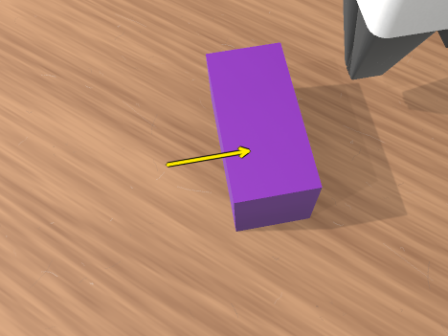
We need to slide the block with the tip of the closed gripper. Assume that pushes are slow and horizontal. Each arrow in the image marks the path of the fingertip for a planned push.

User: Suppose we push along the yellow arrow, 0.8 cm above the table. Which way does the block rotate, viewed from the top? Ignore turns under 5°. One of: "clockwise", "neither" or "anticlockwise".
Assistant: neither
